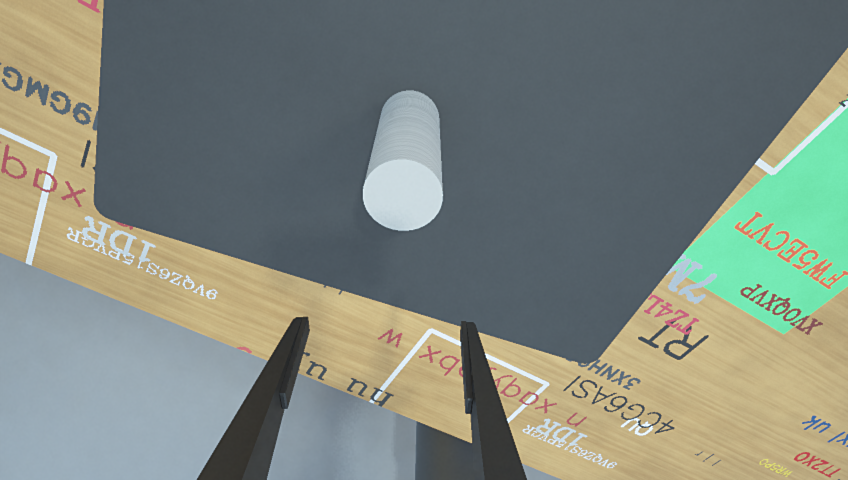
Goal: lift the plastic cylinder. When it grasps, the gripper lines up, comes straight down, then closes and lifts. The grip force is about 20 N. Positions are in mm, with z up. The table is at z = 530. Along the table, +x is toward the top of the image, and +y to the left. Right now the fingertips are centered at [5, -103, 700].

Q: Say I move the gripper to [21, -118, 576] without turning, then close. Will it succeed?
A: No.
